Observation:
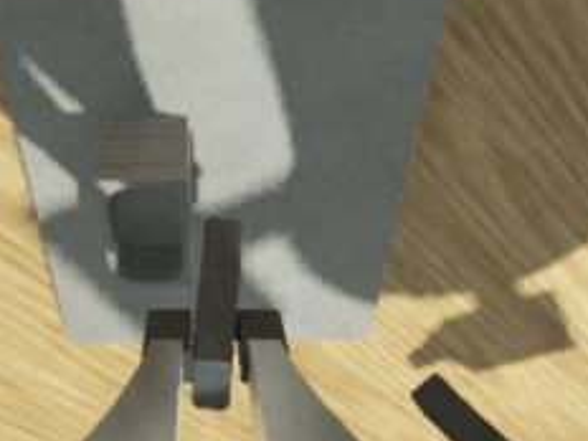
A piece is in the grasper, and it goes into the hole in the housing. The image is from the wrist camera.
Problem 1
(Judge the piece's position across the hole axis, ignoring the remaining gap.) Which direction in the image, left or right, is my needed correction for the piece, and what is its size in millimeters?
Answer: Left, 17 mm
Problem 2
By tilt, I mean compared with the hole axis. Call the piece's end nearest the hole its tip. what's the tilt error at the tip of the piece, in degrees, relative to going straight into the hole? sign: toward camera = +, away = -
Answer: +10°
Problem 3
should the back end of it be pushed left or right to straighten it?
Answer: right
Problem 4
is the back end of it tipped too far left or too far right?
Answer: left
